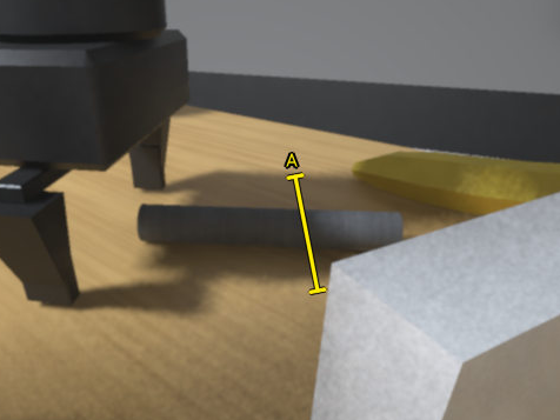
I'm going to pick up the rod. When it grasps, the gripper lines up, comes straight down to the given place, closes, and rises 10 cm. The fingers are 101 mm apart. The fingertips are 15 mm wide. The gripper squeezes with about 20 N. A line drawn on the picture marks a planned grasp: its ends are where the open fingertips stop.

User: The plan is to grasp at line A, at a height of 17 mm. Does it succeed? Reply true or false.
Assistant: false
